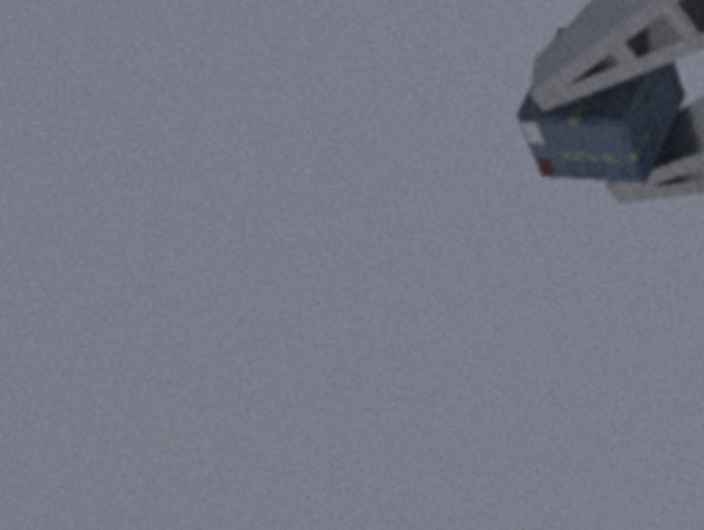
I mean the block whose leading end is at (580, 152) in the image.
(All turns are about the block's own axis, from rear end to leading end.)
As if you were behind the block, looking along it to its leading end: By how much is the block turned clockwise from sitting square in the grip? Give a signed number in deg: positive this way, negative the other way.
-19.1
